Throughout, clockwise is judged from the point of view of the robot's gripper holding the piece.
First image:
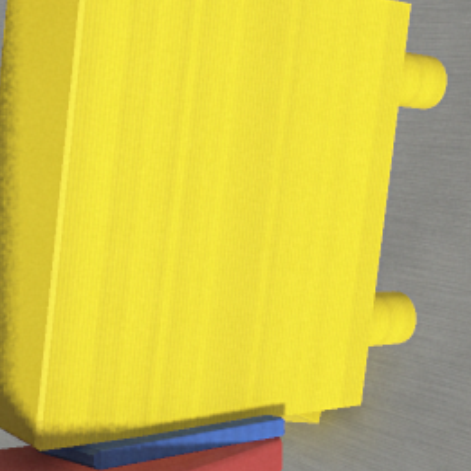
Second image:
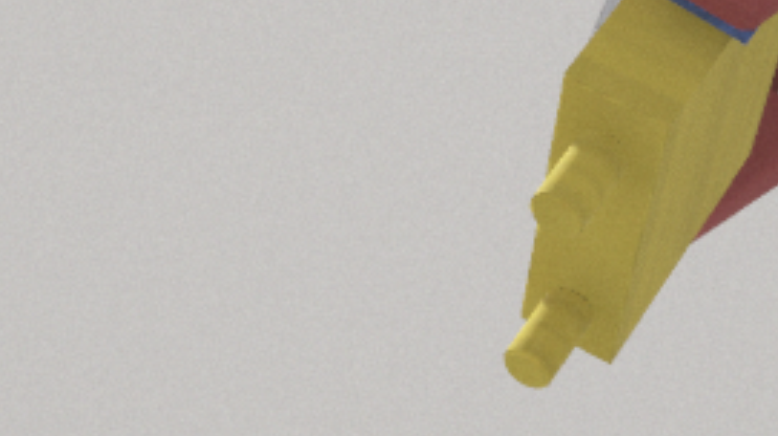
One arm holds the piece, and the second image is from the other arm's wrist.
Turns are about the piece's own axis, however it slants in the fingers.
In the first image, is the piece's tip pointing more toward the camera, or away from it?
Away
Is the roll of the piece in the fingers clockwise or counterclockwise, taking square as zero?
Clockwise
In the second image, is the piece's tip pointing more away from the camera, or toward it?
Toward
